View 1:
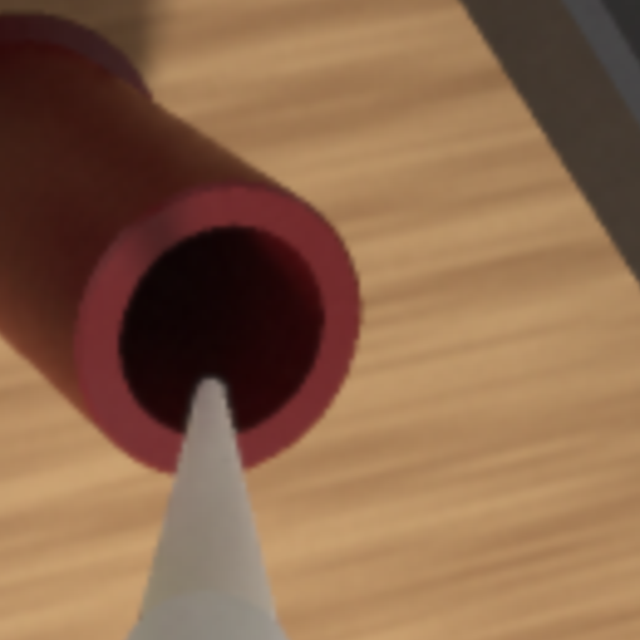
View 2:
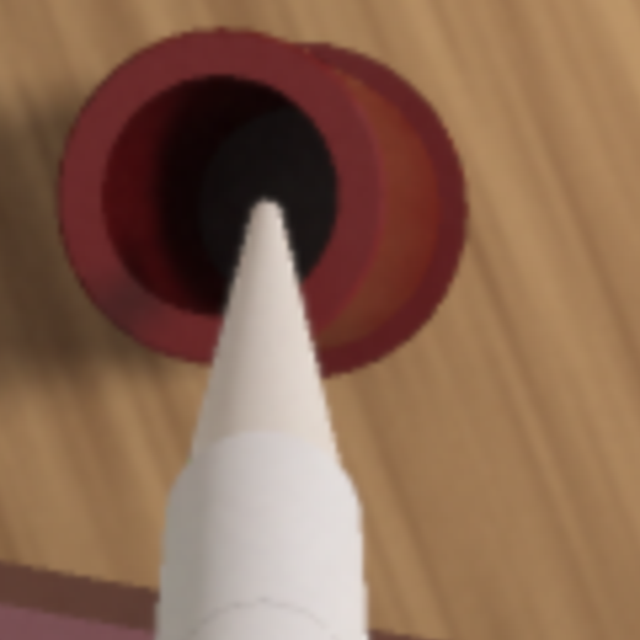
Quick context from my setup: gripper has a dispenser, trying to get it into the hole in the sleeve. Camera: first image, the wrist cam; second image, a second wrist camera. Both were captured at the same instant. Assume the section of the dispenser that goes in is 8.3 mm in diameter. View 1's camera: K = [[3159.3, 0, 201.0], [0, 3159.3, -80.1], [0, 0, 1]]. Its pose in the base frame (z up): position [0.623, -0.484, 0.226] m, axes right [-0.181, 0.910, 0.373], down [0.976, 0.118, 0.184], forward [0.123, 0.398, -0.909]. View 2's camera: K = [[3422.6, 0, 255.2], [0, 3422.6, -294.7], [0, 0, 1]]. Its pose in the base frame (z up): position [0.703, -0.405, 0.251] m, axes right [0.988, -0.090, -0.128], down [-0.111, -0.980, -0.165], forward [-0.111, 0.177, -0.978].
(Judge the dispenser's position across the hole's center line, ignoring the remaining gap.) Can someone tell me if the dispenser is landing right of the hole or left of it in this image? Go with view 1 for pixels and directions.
It's landing left of it.

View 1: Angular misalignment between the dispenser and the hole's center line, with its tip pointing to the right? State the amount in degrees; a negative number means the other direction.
22

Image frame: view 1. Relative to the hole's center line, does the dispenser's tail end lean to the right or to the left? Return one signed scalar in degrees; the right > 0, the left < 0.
-22

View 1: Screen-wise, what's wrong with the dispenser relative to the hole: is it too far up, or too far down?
It's too far down on the screen.
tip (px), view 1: [210, 391]
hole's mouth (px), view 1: [222, 332]
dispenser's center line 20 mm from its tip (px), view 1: [209, 510]
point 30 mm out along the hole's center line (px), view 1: [422, 491]
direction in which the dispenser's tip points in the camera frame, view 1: [0.01, -0.20, 0.98]
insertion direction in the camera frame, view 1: [-0.37, -0.18, 0.91]
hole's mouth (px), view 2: [219, 195]
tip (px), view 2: [266, 214]
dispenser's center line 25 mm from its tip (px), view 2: [264, 380]
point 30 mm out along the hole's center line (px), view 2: [139, 180]
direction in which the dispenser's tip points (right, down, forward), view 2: [0.01, -0.20, 0.98]
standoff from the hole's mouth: 3 mm
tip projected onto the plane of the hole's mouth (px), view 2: [272, 215]
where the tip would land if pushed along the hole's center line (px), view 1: [193, 376]
